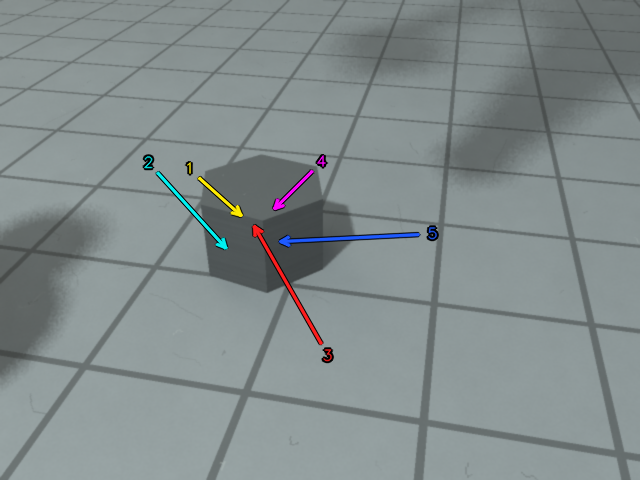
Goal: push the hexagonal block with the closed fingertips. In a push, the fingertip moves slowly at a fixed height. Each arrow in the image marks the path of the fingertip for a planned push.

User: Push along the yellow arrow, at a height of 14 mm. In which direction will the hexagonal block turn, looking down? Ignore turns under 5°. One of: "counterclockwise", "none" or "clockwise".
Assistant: counterclockwise
